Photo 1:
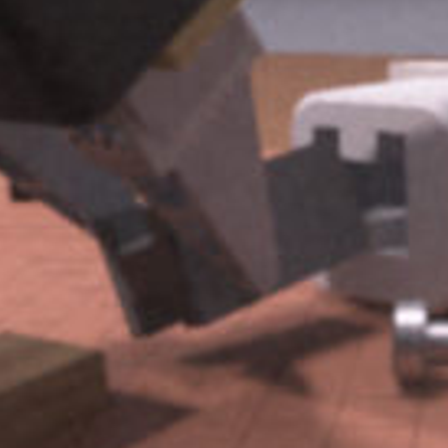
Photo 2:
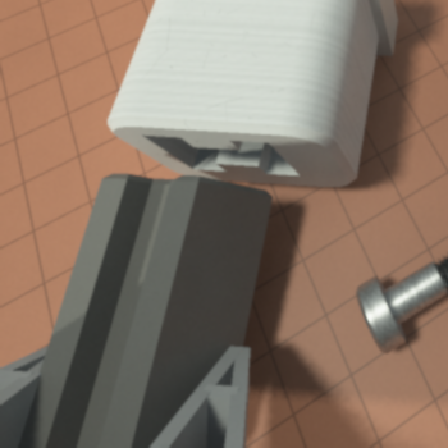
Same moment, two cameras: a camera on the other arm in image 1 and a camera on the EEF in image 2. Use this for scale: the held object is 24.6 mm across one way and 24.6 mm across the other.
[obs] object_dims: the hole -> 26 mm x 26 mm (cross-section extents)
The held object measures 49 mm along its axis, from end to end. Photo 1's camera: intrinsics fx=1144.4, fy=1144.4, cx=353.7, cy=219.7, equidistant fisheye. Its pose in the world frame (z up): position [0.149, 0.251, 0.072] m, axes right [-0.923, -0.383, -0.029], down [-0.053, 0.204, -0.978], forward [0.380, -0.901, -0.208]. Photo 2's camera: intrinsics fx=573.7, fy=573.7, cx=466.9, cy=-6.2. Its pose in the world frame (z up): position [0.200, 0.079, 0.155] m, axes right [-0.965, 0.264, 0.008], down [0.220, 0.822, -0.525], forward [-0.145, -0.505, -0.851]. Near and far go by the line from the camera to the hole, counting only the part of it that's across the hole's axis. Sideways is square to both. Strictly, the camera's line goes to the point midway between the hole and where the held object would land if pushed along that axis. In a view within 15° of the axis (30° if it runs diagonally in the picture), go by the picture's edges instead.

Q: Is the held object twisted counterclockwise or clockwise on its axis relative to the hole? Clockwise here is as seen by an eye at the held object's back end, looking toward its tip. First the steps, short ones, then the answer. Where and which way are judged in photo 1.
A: Across its tip, its midline runs from (301, 152) to (335, 250)
Matched to the hole, that would run from (312, 150) to (324, 250)
So it's rolled about 17° counterclockwise
Answer: Counterclockwise
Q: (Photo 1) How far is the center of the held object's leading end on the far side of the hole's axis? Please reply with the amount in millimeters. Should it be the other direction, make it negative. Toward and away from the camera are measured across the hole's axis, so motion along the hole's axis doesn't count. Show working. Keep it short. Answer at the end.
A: Photo 1: tip at (318, 201), hole at (358, 189)
Photo 2: tip at (193, 182), hole at (227, 157)
Let g be the gap along the axis, d the offset away from photo 1's camera, and s the offset downward in photo 1
s ≈ 0.4 mm
In photo 1 it looks 9.0 mm out along the axis: 0.67 g + 0.74 d = 9.0
In photo 2 it looks 6.3 mm out along the axis: 0.97 g + 0.14 d + 0.18 s = 6.3
Solving: g = 5.4 mm, d = 7.3 mm
Answer: 7.3
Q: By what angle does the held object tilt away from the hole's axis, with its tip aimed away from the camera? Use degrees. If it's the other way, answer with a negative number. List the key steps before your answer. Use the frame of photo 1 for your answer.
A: If it were straight, the held object would be seen about 44° from end-on
It's seen about 47° from end-on
Its back end leans 47 - 44 = 3° farther from the camera, so its tip points closer to the camera
Answer: -3
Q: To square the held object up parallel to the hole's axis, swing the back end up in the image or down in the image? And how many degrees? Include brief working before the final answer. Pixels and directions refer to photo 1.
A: Tip at (318, 201)
30 mm back along its center line: (214, 243)
If it were straight, that would be at (213, 226)
The difference has a component of 16.5 px down in the image
At about 5.12 px/mm, that's 16.5 / 5.12 = 3.2 mm
Its back end leans asin(3.2 / 30) = 6° that way, so its tip points up in the image
Answer: Up, 6 degrees
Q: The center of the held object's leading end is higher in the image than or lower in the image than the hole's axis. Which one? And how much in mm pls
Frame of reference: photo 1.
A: Lower, 0.4 mm
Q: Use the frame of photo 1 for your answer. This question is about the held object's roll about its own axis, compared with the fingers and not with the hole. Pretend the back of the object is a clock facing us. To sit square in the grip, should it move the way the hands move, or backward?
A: It should move the way the hands move, 17°.
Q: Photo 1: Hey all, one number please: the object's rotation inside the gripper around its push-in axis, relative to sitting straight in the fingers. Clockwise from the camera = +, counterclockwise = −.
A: -17°
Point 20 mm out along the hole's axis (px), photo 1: (293, 205)
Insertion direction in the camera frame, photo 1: [0.66, -0.18, 0.73]
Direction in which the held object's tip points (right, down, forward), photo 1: [0.65, -0.29, 0.70]
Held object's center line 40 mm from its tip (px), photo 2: (137, 400)
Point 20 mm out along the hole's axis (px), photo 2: (200, 255)
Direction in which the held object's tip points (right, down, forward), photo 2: [0.07, -0.90, 0.42]
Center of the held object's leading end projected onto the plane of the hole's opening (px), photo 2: (200, 158)
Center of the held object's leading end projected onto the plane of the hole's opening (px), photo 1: (335, 197)
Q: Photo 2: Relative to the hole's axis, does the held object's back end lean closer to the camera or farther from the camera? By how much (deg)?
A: Farther, 6 degrees
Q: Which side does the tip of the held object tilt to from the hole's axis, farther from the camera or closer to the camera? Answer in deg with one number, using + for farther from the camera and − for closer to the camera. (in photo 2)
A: -6
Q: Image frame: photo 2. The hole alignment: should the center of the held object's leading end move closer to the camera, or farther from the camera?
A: Closer
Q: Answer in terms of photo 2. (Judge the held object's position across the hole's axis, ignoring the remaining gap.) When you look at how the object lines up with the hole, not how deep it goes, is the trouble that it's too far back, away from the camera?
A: Yes
